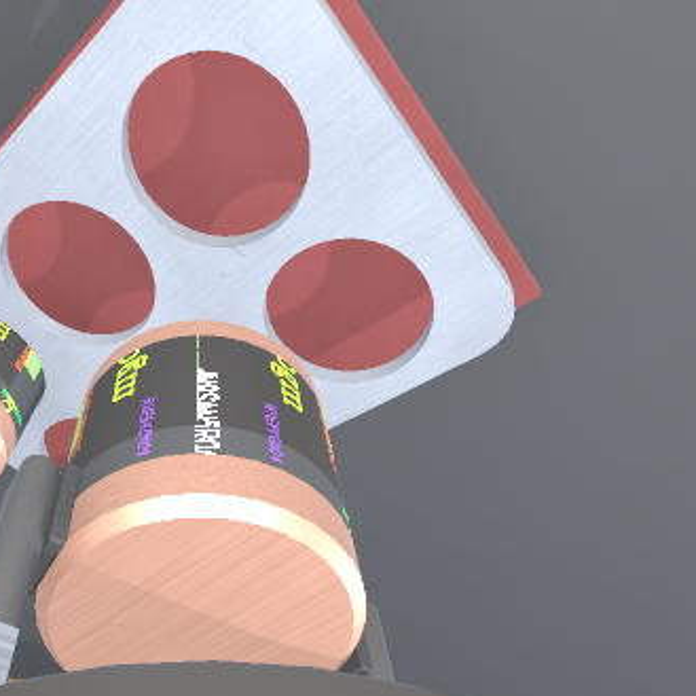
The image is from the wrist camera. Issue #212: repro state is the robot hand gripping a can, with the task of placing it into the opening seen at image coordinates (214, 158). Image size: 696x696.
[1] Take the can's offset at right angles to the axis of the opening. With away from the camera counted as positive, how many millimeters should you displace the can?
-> -11 mm
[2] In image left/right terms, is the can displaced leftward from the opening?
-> No
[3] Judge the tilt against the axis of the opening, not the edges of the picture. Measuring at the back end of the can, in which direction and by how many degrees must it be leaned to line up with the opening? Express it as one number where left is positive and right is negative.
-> +8°
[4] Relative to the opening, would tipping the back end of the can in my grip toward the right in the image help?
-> No
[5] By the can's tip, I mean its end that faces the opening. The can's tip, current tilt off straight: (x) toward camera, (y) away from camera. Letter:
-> y
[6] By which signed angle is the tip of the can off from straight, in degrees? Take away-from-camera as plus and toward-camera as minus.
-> +13°
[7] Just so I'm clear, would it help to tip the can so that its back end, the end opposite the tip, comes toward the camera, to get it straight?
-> No
